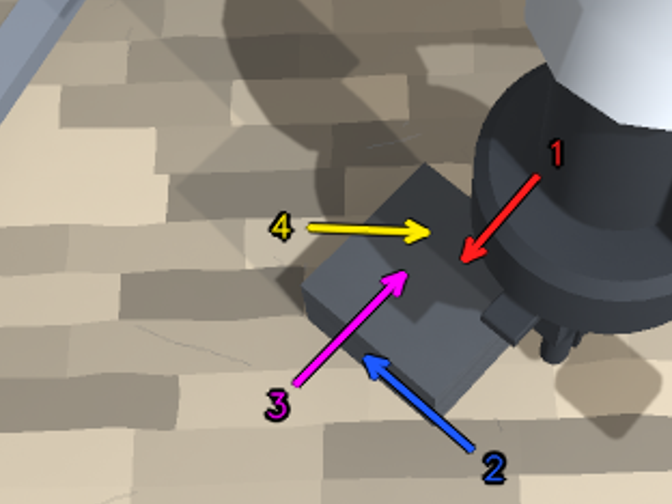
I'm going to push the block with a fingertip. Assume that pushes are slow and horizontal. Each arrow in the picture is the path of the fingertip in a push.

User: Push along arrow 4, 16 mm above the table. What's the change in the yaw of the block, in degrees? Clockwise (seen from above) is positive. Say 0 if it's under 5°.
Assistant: 19
